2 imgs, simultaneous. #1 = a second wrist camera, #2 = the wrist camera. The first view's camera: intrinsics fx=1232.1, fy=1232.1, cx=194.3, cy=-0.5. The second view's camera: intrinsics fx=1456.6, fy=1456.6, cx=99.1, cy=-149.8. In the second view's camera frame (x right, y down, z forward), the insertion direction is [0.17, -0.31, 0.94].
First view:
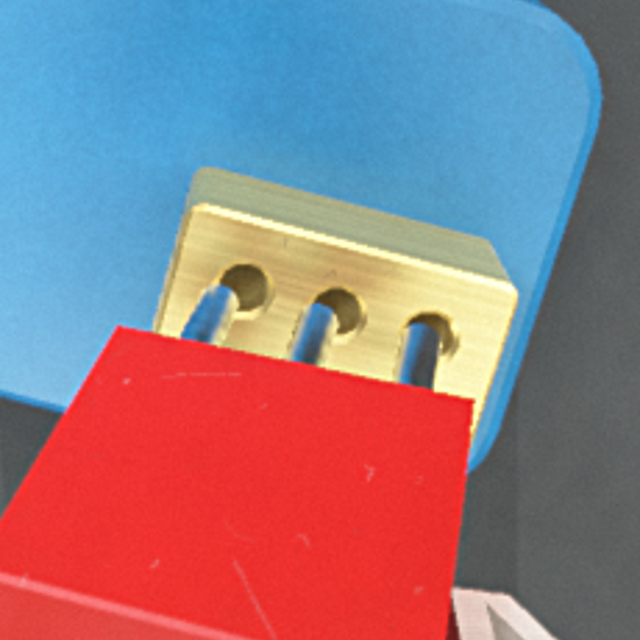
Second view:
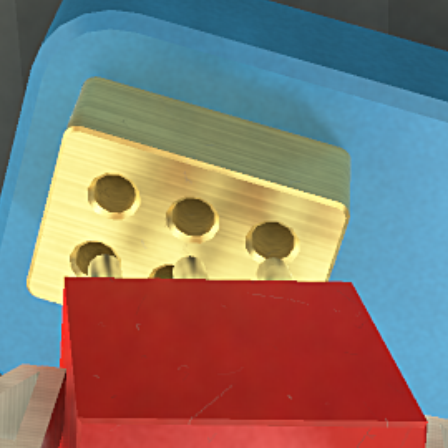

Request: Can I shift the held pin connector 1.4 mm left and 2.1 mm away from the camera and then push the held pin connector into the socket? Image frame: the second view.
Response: Not yet. That move goes the wrong way. Swing the held pin connector's back end 12 degrees left and 12 degrees away from the camera, pivoting on its tip. Roll it 11 degrees clockwise, as seen from its back end. Move the held pin connector 1.4 mm left and 2.1 mm towards the camera. Then slide it straight in.
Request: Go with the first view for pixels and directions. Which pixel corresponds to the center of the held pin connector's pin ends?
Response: (314, 363)
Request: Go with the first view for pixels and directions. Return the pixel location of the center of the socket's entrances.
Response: (323, 357)
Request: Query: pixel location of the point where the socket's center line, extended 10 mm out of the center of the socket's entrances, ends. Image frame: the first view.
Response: (330, 417)
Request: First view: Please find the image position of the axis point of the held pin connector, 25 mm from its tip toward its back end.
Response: (234, 607)
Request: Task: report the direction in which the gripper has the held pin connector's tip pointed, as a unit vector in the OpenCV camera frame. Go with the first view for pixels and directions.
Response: [0.28, -0.33, 0.90]
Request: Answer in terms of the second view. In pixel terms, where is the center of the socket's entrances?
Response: (182, 253)
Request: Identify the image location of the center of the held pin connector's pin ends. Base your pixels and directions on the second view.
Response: (186, 311)
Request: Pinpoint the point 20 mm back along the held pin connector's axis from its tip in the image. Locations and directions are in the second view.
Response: (217, 423)
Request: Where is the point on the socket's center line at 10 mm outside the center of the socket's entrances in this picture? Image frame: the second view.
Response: (170, 315)
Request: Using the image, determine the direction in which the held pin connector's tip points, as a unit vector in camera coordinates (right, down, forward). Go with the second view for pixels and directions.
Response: [-0.07, -0.14, 0.99]
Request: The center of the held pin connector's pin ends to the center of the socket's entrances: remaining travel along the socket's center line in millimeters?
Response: 6.0 mm
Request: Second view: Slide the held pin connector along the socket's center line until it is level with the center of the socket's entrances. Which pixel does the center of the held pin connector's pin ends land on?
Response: (193, 275)
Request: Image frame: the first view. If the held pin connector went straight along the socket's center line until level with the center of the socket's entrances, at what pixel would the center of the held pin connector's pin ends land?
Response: (311, 331)
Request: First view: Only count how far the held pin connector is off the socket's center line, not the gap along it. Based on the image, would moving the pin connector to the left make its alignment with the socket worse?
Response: Yes
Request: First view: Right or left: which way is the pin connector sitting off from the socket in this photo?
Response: left
